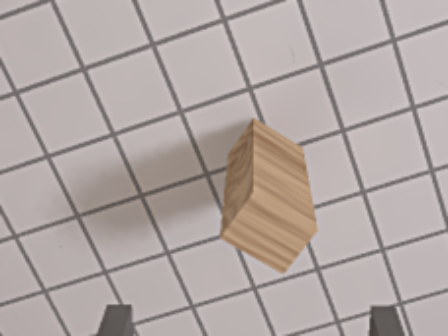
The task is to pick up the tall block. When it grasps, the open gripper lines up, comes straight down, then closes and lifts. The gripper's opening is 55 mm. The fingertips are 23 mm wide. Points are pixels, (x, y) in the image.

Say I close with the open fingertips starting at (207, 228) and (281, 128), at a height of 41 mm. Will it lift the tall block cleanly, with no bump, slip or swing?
Yes
